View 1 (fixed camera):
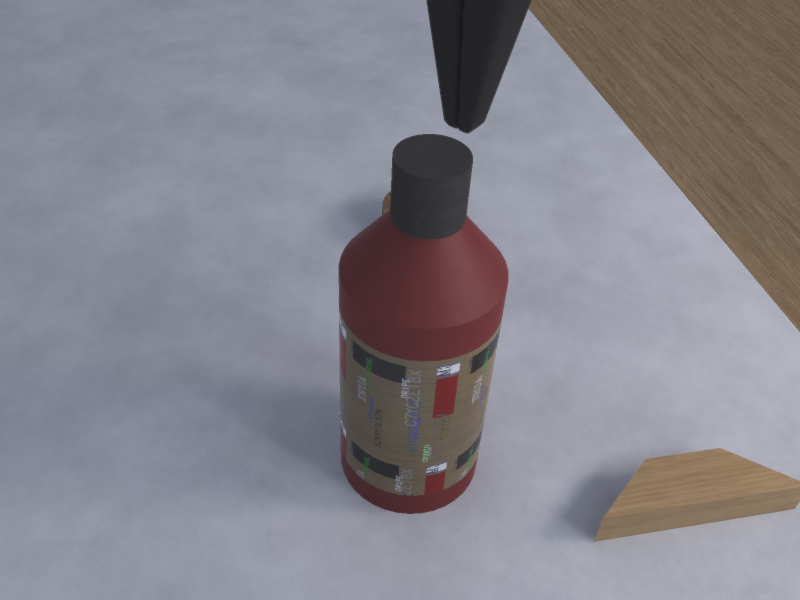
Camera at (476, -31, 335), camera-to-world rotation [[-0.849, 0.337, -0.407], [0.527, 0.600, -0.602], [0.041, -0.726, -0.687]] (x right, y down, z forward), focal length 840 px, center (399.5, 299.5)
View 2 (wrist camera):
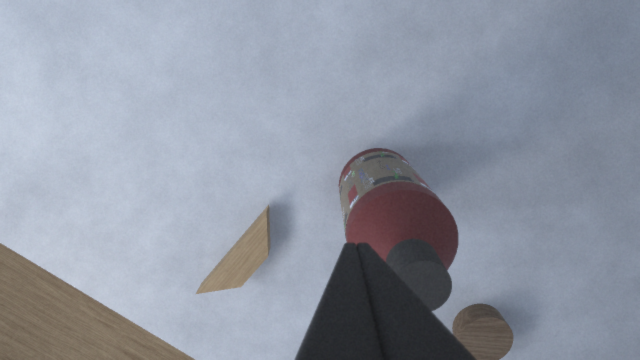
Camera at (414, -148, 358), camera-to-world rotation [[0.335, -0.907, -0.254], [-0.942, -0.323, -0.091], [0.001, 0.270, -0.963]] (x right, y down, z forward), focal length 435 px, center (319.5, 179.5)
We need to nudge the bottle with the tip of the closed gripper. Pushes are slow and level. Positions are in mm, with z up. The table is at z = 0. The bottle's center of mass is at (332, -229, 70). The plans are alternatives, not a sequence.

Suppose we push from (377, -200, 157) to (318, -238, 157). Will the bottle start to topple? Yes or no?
Yes

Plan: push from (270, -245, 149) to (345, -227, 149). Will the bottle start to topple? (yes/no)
yes
